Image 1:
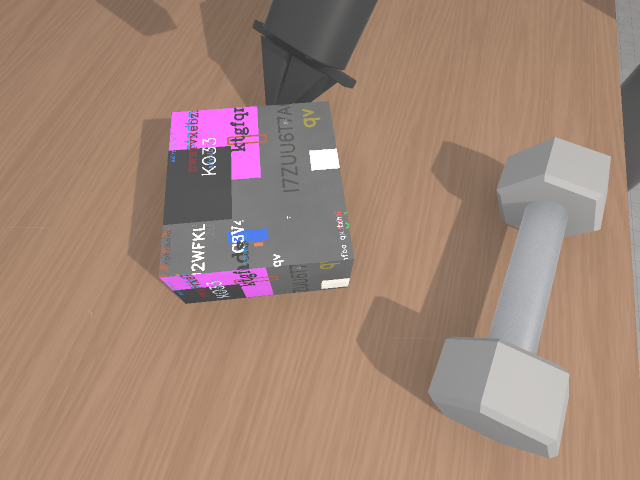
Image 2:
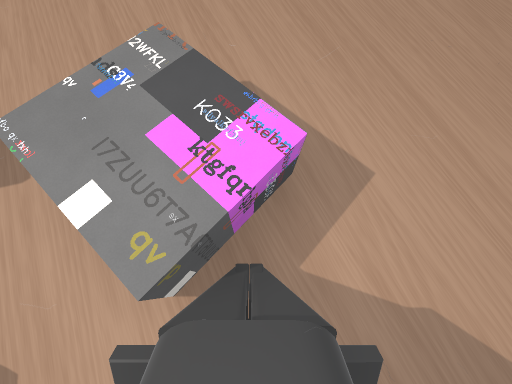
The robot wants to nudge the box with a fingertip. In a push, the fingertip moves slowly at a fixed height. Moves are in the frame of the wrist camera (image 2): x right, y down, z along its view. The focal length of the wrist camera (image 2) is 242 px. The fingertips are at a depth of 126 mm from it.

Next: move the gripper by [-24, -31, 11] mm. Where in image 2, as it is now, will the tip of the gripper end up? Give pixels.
[207, 214]

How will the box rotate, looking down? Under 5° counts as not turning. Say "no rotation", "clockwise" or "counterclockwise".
no rotation

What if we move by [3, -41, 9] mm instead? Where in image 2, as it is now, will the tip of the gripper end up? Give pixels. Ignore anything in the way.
[254, 196]
